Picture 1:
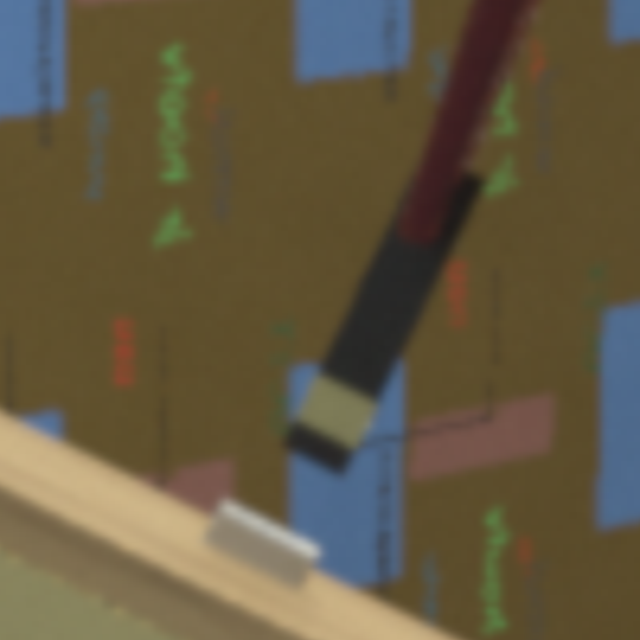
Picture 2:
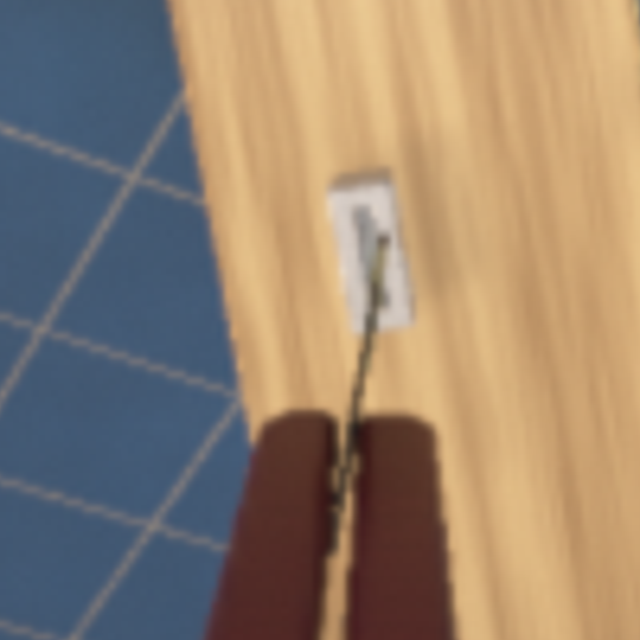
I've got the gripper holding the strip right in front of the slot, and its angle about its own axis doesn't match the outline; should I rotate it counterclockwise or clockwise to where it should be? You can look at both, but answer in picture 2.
Rotate it 17.4° counterclockwise.
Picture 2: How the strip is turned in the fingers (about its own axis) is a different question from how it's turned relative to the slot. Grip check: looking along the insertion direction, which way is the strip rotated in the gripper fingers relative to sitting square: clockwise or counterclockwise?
Clockwise
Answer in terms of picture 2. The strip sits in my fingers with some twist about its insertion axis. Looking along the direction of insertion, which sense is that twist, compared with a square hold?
Clockwise
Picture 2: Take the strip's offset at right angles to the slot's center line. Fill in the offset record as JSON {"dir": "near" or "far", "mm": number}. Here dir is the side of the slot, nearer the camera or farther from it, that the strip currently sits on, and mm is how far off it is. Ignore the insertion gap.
{"dir": "near", "mm": 1.1}
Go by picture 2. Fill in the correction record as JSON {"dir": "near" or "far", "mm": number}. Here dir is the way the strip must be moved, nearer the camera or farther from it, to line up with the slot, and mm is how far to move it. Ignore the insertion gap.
{"dir": "far", "mm": 1.1}
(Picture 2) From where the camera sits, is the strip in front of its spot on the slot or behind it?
in front
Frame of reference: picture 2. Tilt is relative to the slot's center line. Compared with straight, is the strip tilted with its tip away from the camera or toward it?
It's tilted with its tip toward the camera.
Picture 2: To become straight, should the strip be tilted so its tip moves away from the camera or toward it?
It should be tilted so its tip moves away from the camera.
